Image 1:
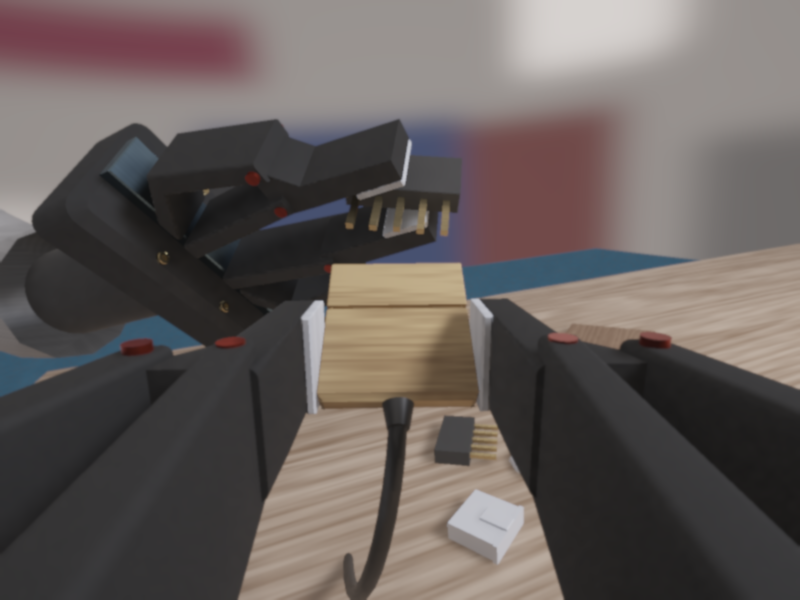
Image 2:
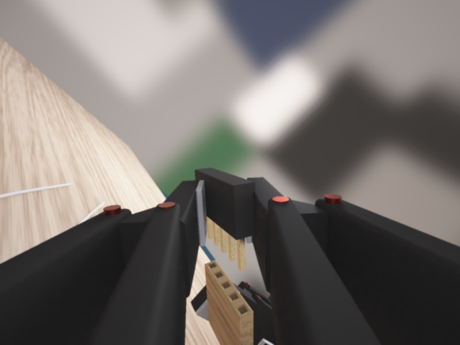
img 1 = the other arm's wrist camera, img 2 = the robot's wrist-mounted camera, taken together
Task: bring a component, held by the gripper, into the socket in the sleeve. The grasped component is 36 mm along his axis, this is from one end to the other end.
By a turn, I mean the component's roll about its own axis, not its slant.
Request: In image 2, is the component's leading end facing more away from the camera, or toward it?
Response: Away
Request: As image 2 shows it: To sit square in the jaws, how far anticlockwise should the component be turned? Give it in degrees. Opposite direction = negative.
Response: -25
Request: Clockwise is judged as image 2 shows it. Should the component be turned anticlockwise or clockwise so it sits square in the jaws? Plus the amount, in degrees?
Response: Clockwise, 25°
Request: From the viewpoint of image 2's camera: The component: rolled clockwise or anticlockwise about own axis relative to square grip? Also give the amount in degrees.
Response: Anticlockwise, 25°
